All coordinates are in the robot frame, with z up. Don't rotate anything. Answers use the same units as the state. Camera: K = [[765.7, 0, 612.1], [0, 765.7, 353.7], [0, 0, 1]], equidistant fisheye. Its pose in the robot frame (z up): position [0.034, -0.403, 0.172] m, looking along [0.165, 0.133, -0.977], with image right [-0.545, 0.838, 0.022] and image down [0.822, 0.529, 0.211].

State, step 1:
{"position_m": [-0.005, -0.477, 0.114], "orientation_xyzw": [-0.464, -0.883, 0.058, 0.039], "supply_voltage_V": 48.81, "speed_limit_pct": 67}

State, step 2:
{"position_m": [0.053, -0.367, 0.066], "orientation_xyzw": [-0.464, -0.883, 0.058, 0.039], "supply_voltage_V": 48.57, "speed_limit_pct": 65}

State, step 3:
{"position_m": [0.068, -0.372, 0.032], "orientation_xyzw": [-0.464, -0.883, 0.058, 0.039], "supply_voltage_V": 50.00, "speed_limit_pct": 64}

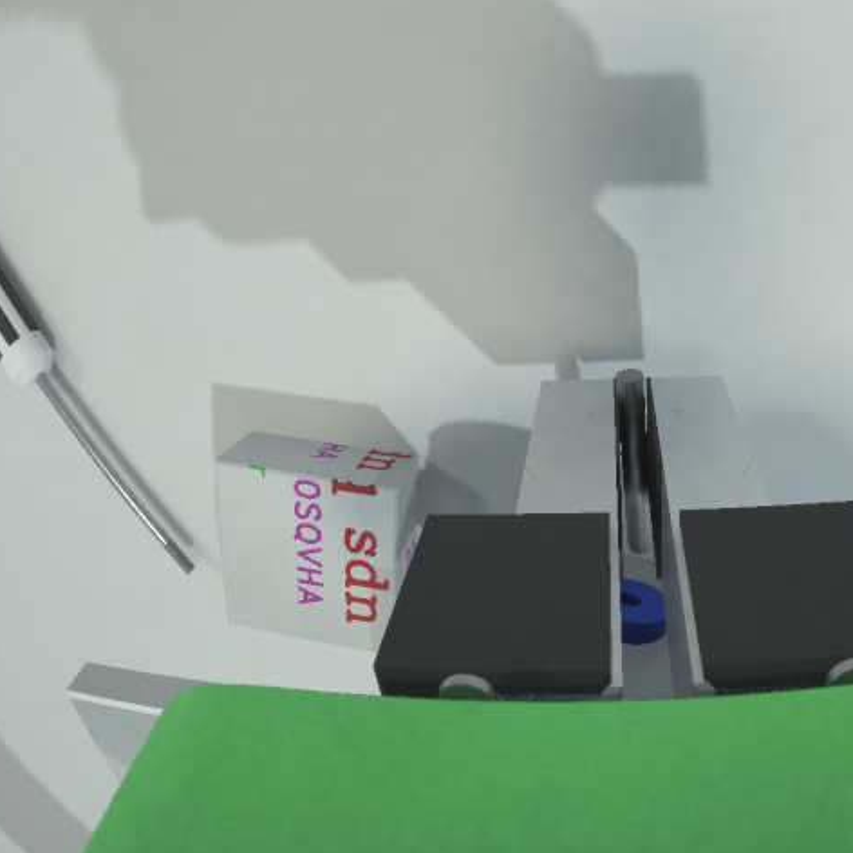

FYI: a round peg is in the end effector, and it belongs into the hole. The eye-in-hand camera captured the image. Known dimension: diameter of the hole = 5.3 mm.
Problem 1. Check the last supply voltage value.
50.00 V
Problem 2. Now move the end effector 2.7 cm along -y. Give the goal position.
[0.068, -0.399, 0.032]
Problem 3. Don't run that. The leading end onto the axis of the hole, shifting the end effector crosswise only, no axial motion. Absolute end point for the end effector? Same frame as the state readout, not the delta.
[0.068, -0.372, 0.033]
